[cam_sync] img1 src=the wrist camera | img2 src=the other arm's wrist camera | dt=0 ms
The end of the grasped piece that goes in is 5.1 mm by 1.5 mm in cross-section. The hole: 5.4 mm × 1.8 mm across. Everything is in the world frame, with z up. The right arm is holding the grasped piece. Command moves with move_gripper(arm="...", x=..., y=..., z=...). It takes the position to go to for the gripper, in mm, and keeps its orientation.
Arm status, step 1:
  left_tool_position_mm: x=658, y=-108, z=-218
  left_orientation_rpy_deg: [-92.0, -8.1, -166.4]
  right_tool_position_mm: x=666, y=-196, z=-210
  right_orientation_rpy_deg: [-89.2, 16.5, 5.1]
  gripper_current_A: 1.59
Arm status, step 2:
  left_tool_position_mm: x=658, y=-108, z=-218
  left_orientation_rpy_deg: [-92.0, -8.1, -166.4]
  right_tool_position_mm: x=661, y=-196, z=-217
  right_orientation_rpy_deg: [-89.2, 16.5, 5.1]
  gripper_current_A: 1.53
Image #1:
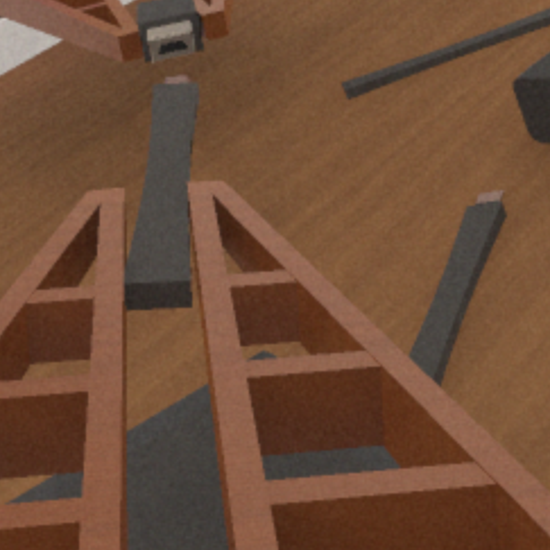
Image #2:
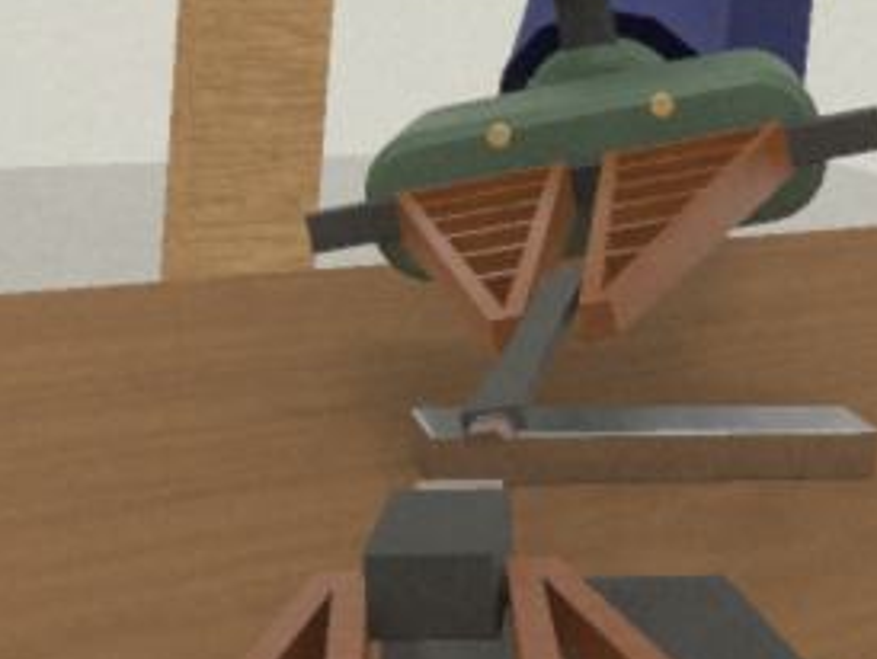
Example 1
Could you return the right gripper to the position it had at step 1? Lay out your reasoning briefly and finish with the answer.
Now at x=661, y=-196, z=-217
Move by x=5, y=0, z=7
x: 661 + 5 = 666
y: -196 + 0 = -196
z: -217 + 7 = -210
Answer: move_gripper(arm="right", x=666, y=-196, z=-210)
